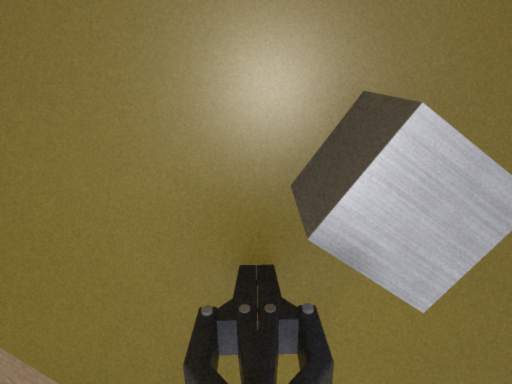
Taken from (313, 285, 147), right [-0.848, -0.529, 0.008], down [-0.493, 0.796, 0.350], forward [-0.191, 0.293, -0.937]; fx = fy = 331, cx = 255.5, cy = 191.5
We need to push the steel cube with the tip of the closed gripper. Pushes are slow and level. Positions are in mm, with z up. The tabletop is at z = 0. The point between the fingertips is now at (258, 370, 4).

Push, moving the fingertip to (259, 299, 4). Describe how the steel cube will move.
It slides, and turns clockwise by about 15° (seen from above).
